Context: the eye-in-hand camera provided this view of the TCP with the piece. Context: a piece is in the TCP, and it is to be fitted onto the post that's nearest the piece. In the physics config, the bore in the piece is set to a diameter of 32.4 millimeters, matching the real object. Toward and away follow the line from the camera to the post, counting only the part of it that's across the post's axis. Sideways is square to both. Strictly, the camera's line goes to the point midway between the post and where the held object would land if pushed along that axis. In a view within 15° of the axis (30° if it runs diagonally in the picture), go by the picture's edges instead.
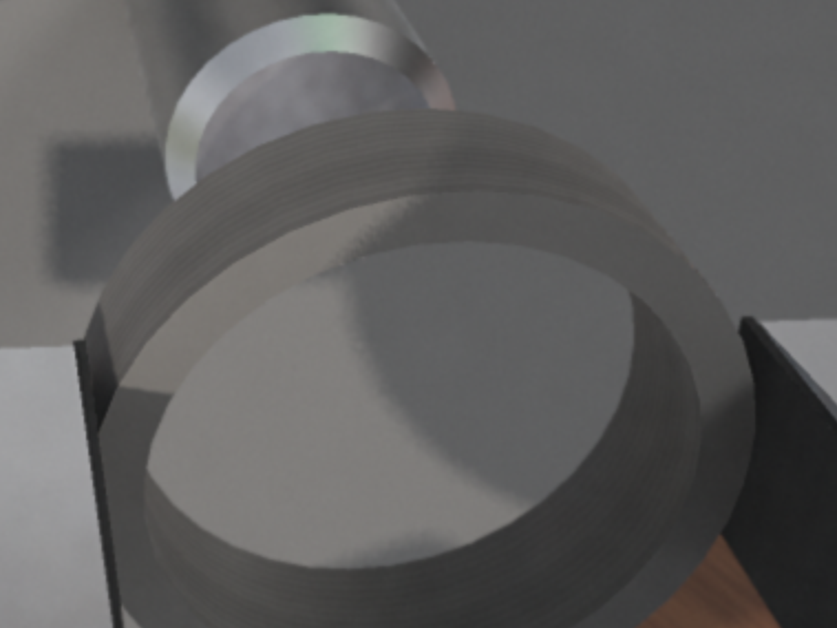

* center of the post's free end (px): (317, 161)
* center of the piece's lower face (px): (381, 375)
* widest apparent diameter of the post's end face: 247 px
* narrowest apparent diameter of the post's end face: 207 px
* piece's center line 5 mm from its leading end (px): (402, 428)
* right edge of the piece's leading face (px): (674, 263)
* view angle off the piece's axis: 41°
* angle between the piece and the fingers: 0°
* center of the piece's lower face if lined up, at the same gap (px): (392, 333)
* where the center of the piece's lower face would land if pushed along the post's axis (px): (308, 198)
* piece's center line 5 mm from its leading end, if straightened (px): (402, 428)

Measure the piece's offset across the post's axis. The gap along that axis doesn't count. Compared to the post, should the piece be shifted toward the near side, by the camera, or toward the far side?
Toward the near side, 2.7 mm.

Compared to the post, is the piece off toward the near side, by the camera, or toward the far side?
Toward the far side, 2.7 mm.
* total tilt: 0°
